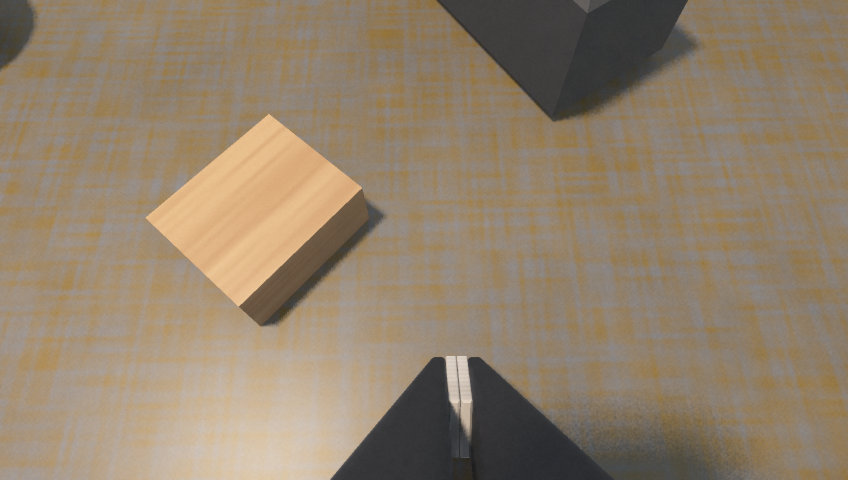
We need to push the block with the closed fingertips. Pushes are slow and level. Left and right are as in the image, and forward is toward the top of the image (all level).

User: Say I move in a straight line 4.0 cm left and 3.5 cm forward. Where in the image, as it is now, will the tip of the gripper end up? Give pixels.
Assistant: [302, 247]

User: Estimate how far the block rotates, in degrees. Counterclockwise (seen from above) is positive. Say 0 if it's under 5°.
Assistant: 0
